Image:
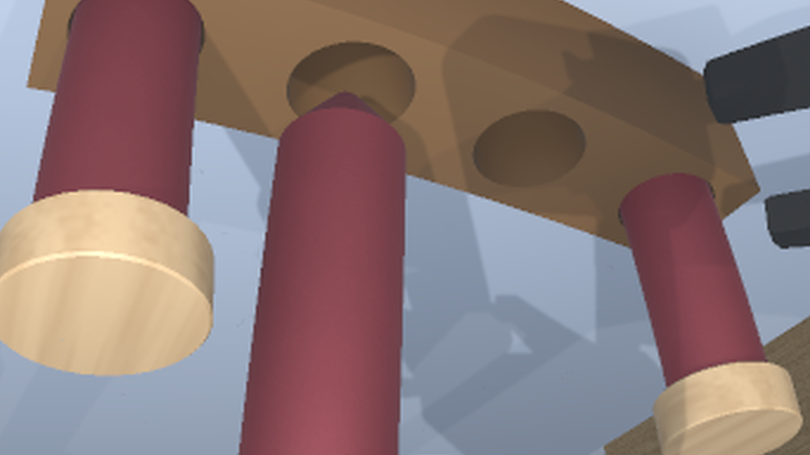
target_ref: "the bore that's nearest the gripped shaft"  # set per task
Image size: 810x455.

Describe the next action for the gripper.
Tilt the gripped shaft's tail end 7° right, pivoting on its tip. Move the gripped shaft 1.4 mm right and 1.2 mm to the near side. Then slide it straight in.
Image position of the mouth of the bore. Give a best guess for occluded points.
(351, 90)
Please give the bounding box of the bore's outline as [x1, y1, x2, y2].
[286, 41, 415, 134]
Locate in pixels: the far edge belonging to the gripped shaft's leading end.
(346, 111)
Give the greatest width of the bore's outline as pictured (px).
129
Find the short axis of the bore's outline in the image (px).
92
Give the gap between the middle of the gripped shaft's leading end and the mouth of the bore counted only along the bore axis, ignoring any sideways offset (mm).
2.4
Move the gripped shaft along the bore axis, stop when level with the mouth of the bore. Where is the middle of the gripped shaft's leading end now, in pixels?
(345, 94)
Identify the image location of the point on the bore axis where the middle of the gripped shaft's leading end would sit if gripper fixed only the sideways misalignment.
(352, 97)
